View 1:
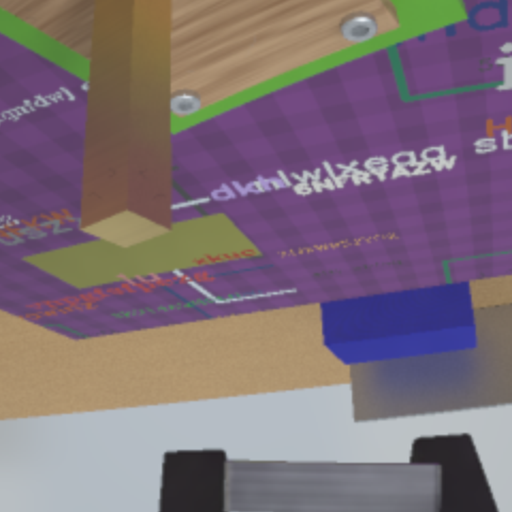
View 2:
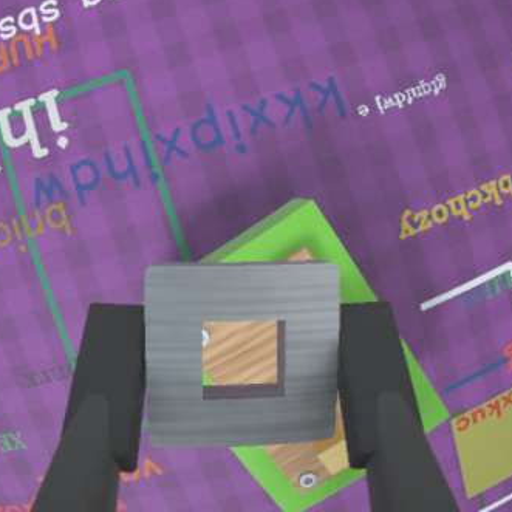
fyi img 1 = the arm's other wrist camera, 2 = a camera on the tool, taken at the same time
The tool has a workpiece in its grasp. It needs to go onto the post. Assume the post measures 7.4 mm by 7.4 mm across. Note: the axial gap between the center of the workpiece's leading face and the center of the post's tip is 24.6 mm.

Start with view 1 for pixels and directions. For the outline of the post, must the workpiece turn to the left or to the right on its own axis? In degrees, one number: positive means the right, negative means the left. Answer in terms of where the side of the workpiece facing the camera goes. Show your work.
Across its leading end, its midline runs from (229, 462) to (418, 466)
Matched to the post, that would run from (246, 464) to (415, 464)
So it's rolled about 33° to the right
So: -33

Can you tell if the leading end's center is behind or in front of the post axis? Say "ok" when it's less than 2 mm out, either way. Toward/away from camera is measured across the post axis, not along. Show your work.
View 1: leading end at (325, 465), post at (126, 230)
View 2: leading end at (239, 349), post at (338, 457)
Let g be the gap along the axis, d the offset away from view 1's camera, and s the offset to the right in view 1
s ≈ 24.6 mm
In view 1 it looks 35.6 mm out along the axis: 0.91 g + 0.4 d - 0.07 s = 35.6
In view 2 it looks -23.2 mm out along the axis: 0.55 g - 0.77 d - 0.33 s = -23.2
Solving: g = 24.7 mm, d = 37.2 mm
So: behind

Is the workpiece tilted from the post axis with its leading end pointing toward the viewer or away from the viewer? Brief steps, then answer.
If it were straight, the workpiece would be seen about 86° from end-on
It's seen about 88° from end-on
Its tail end leans 88 - 86 = 2° away from the viewer, so its leading end points toward the viewer
So: toward

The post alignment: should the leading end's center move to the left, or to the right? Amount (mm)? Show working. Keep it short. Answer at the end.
Leading end at (325, 465), post at (126, 230)
Gap along the axis ≈ 24.6 mm
Pushed straight on, it lands at (314, 314)
Its miss has a component of 179.2 px to the right
Scale that way ≈ 7.28 px/mm
Offset = 179.2 / 7.28 = 24.6 mm
So: 24.6 mm left
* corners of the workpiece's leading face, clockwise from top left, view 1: (224, 459), (443, 463), (399, 468), (232, 464)
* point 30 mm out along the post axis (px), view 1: (128, 501)
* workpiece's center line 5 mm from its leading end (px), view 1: (324, 496)
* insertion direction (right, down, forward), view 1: [-0.04, -0.97, 0.25]
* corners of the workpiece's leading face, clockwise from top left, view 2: (147, 261), (327, 259), (323, 423), (151, 430)
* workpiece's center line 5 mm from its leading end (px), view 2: (242, 357)
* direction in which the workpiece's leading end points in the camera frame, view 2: [-0.08, 0.15, 0.98]
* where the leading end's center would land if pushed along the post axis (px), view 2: (236, 314)

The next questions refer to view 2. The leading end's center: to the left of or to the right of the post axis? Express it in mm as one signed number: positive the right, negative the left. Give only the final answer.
-11.7

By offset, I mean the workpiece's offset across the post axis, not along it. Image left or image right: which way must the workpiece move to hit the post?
Image right
